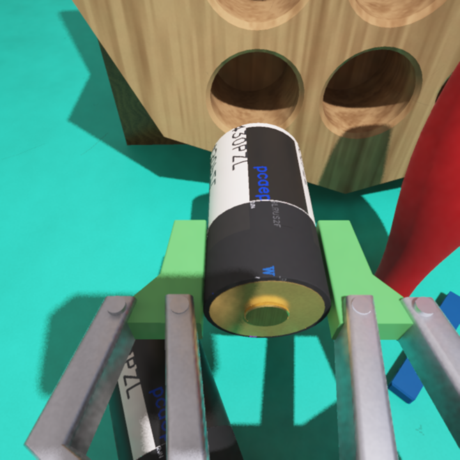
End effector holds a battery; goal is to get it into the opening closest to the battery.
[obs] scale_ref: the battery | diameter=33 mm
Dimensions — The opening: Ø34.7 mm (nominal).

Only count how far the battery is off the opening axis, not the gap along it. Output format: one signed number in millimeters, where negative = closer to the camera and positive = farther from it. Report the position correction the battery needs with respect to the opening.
-10.4

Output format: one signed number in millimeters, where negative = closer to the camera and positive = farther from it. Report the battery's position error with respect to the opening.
10.4

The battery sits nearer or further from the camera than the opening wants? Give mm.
Further, 10.4 mm.

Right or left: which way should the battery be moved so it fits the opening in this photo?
right

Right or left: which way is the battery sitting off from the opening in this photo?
left

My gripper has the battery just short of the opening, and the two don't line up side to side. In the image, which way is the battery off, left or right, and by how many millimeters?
Left, 1.6 mm
